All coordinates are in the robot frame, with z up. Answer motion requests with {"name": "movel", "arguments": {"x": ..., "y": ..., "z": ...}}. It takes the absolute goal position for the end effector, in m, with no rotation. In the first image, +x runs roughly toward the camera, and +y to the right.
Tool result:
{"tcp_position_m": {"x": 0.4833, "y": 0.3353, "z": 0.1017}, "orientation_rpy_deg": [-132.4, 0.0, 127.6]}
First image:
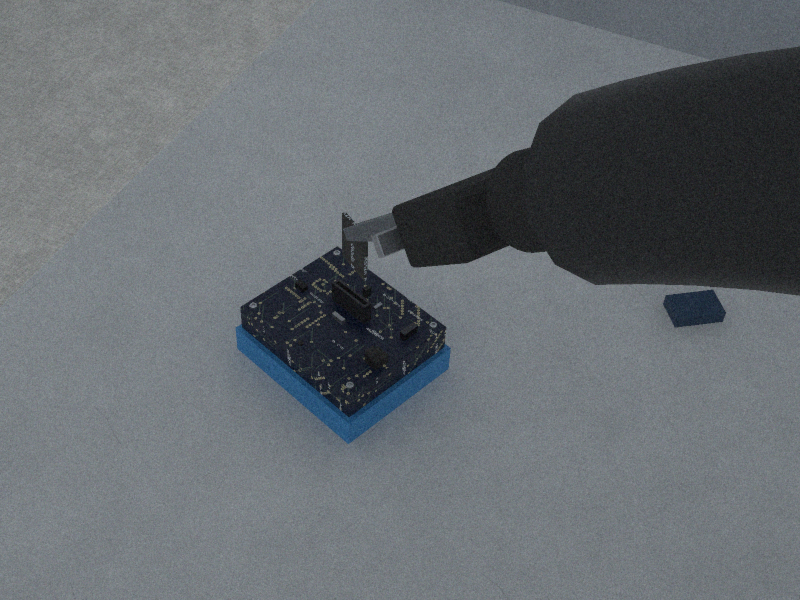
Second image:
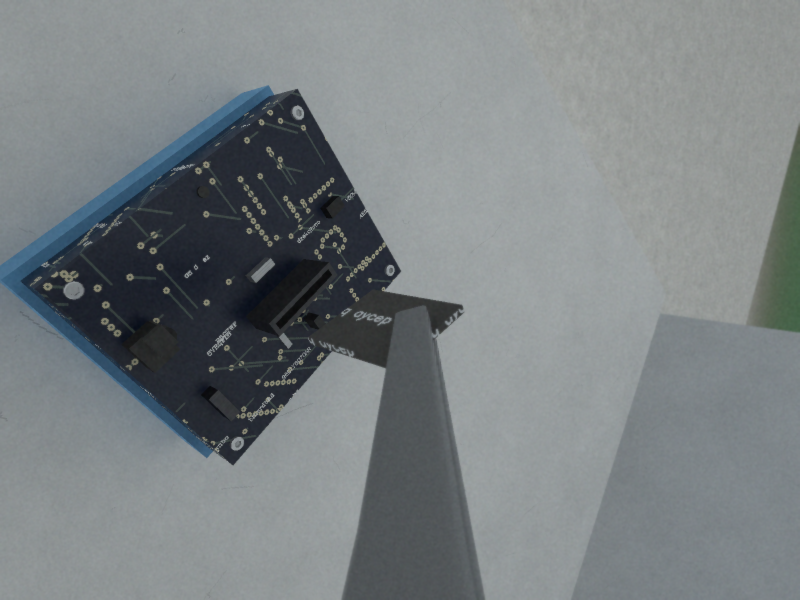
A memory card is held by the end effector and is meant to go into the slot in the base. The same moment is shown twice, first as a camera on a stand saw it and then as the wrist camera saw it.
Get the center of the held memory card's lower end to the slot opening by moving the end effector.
{"name": "movel", "arguments": {"x": 0.4778, "y": 0.3334, "z": 0.0758}}
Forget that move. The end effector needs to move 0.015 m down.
{"name": "movel", "arguments": {"x": 0.4833, "y": 0.3353, "z": 0.0867}}
